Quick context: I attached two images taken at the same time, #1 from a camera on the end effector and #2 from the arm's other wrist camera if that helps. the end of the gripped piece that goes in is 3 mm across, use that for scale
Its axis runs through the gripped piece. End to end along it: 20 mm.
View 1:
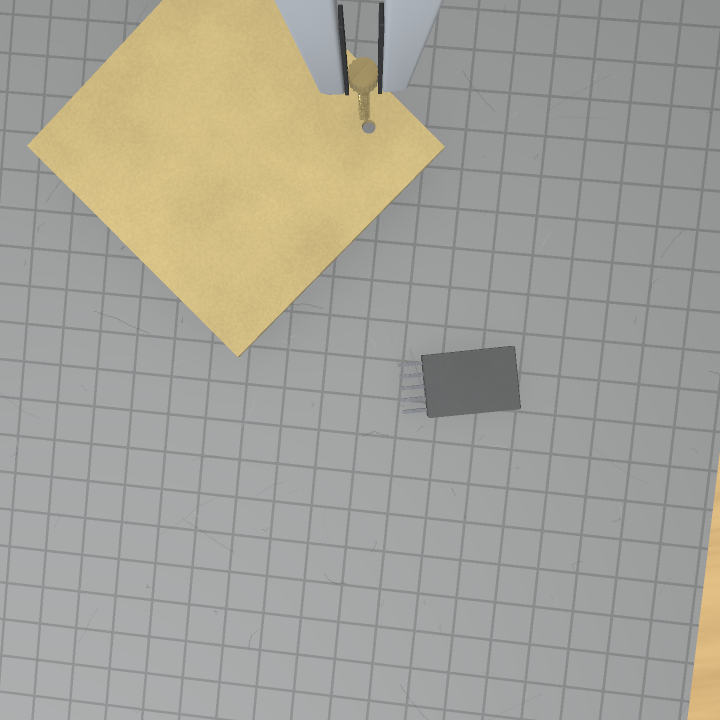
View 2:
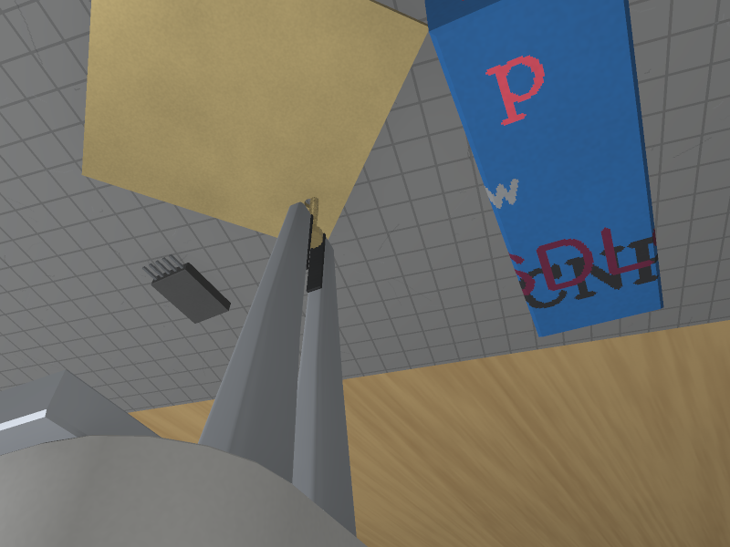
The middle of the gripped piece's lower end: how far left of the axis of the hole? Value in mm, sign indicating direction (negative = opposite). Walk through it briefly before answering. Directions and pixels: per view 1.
Tip at (364, 116), hole at (368, 126)
Gap along the axis ≈ 1.1 mm
Pushed straight in, it lands at (364, 118)
Its miss has a component of 4.0 px left
Scale that way ≈ 3.64 px/mm
Offset = 4.0 / 3.64 = 1.1 mm
Answer: +1.1
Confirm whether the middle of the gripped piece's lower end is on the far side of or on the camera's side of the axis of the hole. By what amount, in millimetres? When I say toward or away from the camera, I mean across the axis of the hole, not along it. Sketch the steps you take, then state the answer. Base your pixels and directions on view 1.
View 1: tip at (364, 116), hole at (368, 126)
View 2: tip at (314, 200), hole at (310, 203)
Let g be the gap along the axis, d the offset away from view 1's camera, and s the offset to the right in view 1
s ≈ -1.1 mm
In view 1 it looks 2.7 mm out along the axis: 0.41 g + 0.91 d + 0.01 s = 2.7
In view 2 it looks -1.2 mm out along the axis: 0.61 g - 0.48 d + 0.63 s = -1.2
Solving: g = 1.1 mm, d = 2.5 mm
Answer: 2.5 mm to the far side
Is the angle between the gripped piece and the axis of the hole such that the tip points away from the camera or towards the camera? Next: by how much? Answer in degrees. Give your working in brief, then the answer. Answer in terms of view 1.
If it were straight, the gripped piece would be seen about 26° from end-on
It's seen about 28° from end-on
Its tail end leans 28 - 26 = 2° away from the camera, so its tip points towards the camera
Answer: 2 deg towards
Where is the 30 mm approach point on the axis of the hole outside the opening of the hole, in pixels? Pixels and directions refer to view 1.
(366, 61)
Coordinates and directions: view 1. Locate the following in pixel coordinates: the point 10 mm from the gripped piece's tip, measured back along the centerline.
(363, 95)
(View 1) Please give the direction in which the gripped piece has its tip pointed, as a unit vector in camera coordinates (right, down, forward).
[0.03, 0.01, 1.00]
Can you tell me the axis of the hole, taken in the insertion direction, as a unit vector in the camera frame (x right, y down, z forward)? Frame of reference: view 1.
[0.04, -0.03, 1.00]
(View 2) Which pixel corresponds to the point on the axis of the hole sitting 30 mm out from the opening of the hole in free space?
(299, 265)
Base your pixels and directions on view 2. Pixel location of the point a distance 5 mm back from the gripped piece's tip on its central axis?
(313, 209)
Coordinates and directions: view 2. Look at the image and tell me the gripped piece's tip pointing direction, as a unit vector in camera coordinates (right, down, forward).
[0.00, -0.69, 0.72]
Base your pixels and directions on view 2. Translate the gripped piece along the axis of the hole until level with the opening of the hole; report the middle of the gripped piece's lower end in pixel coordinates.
(314, 198)
